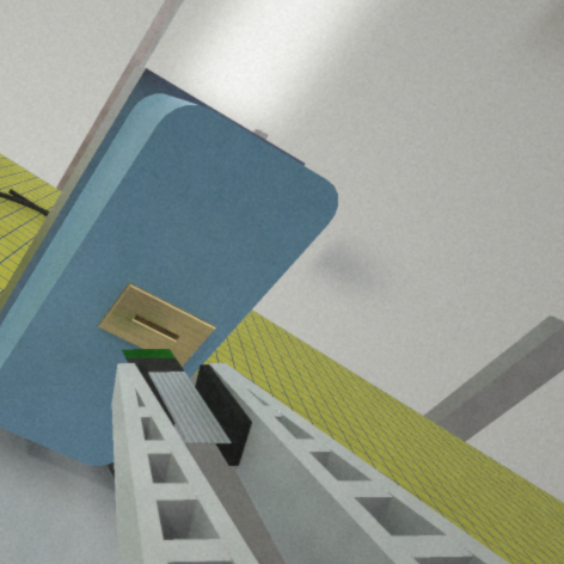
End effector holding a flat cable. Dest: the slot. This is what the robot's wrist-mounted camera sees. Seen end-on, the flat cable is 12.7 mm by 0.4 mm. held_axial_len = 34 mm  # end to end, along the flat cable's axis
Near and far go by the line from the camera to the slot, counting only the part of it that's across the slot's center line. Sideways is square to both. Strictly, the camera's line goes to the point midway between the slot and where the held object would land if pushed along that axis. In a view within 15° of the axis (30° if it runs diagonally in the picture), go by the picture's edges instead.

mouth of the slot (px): (157, 328)
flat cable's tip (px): (146, 349)
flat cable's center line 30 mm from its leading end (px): (192, 430)
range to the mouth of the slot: 13.3 cm
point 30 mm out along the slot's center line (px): (190, 403)
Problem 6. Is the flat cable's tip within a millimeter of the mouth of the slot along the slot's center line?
no
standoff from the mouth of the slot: 6 mm
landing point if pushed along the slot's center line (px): (141, 337)
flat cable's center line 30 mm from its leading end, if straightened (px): (178, 433)
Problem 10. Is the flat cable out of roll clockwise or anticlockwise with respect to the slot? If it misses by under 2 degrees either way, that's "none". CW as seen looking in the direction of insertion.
anticlockwise
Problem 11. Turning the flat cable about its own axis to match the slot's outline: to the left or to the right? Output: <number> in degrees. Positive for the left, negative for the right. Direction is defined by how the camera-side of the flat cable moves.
-26
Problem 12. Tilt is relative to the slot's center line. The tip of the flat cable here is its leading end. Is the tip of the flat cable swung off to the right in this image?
No.
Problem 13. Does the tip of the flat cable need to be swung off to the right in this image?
Yes.
